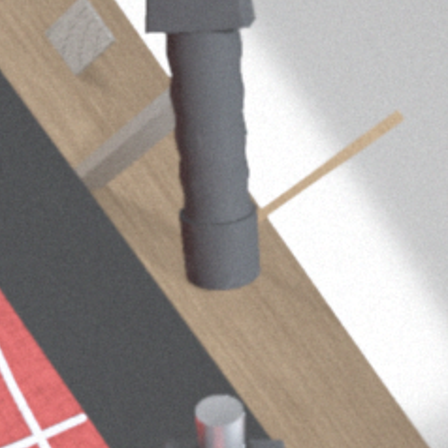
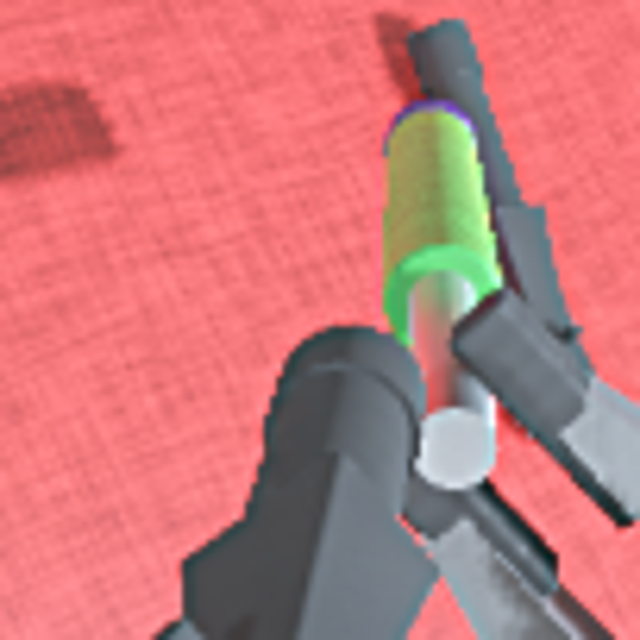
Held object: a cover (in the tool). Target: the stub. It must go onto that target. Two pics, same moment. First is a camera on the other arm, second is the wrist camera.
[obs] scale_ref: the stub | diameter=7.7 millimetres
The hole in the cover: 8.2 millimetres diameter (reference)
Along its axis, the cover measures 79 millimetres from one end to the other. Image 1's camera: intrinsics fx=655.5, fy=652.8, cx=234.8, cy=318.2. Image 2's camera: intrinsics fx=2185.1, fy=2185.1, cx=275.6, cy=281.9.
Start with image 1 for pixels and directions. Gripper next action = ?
Tilt the cover's back end 2° right and 2° towards the camera, pivoting on its leading end. Shift the cover 0.0017 m left and 0.0139 m towards the camera. Then slide it straight on.
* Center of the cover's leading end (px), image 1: [223, 274]
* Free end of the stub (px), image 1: [219, 410]
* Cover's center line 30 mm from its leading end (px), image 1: [207, 85]
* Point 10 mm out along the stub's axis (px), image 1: [216, 360]
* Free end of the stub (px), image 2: [454, 449]
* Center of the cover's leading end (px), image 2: [351, 394]
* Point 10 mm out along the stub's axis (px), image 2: [457, 487]
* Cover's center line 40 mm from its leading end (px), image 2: [306, 584]
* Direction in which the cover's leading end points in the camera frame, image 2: [0.11, -0.26, 0.96]
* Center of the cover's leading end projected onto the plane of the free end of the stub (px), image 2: [355, 334]
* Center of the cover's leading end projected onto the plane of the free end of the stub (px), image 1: [227, 359]
